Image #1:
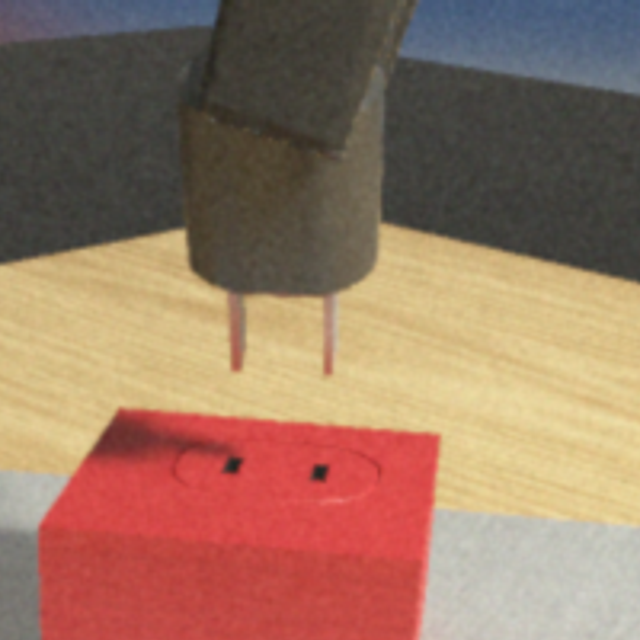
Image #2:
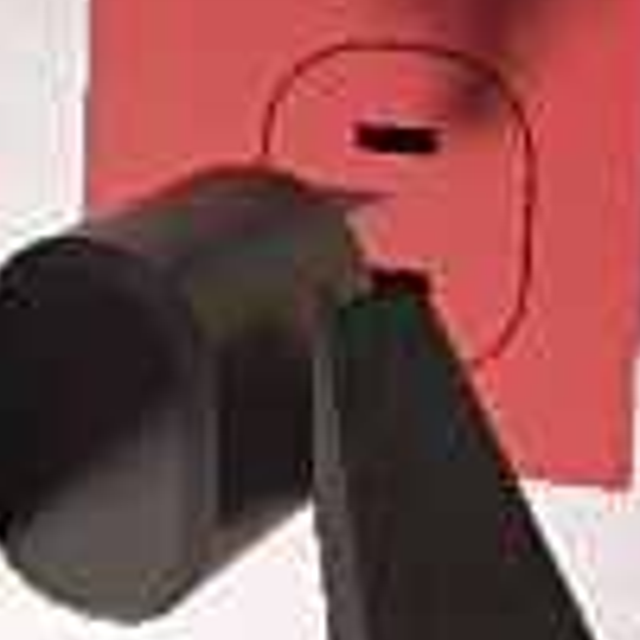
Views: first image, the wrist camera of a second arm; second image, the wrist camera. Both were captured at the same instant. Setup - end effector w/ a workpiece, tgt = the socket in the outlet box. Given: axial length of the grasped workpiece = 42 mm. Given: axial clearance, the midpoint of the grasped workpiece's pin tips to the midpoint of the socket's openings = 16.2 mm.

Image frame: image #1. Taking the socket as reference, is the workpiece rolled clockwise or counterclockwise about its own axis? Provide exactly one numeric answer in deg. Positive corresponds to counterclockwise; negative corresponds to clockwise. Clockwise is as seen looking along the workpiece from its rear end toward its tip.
+2
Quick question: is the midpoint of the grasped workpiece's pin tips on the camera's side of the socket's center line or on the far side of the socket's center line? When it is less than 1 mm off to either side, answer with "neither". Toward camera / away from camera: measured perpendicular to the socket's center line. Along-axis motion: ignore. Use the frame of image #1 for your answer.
camera's side
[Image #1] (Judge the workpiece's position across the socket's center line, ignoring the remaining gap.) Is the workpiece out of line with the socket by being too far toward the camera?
Yes
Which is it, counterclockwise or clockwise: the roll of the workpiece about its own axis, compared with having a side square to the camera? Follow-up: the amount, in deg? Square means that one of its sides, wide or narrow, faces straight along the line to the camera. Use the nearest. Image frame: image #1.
6 degrees clockwise
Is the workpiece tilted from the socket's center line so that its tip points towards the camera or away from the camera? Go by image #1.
away
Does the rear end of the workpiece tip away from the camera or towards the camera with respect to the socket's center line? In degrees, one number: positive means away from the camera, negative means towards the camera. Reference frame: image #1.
-18
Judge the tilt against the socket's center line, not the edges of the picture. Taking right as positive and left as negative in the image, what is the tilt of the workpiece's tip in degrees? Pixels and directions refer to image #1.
3°
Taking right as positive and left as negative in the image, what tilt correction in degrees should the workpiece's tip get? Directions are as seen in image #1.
-3°
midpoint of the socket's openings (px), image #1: [276, 469]
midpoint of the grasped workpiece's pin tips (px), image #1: [284, 362]
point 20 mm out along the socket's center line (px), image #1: [282, 332]
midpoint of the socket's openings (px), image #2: [393, 211]
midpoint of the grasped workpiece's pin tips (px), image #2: [354, 273]
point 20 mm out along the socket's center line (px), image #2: [367, 283]
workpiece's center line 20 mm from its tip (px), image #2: [237, 342]
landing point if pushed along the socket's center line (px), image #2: [376, 216]
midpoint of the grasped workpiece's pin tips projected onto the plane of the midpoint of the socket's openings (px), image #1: [278, 473]
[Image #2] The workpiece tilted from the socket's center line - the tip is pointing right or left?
right
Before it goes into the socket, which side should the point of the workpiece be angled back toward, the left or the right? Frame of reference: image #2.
It should be angled back toward the left.
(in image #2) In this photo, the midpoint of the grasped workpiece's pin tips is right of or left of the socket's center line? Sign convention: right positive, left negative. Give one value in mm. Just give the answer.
-1
